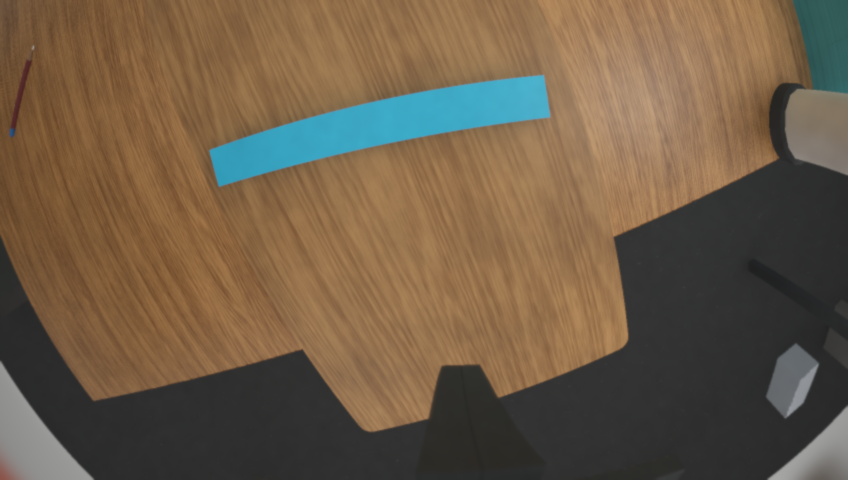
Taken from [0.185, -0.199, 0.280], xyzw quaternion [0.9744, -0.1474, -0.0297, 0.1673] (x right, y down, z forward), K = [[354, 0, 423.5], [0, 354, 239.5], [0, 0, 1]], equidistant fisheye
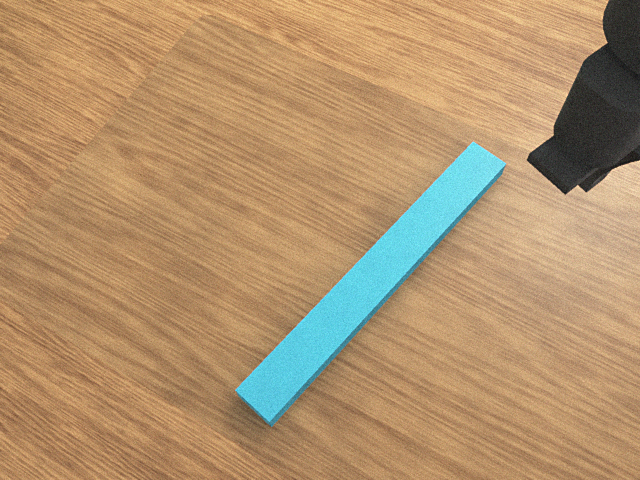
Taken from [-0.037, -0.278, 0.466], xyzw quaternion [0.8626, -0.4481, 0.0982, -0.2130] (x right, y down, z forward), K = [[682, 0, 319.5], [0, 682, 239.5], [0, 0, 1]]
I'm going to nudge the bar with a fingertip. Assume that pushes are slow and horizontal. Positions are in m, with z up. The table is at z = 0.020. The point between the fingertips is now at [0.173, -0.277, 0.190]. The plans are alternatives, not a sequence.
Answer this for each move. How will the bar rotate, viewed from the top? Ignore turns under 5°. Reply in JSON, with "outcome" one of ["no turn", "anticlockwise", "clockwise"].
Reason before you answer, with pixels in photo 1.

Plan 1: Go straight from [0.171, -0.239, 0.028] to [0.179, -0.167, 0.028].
Center of mass: [368, 125]
Path: [424, 177] to [404, 78]
Looking along the push, its line passes 0.032 m right of the center of mass.
Pushing on the right turns it counterclockwise.
Answer: {"outcome": "anticlockwise"}

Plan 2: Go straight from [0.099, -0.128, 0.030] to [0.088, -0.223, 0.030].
Center of mass: [368, 125]
Path: [283, 68] to [311, 192]
Looking along the push, its line passes 0.053 m right of the center of mass.
Pushing on the right turns it counterclockwise.
Answer: {"outcome": "anticlockwise"}
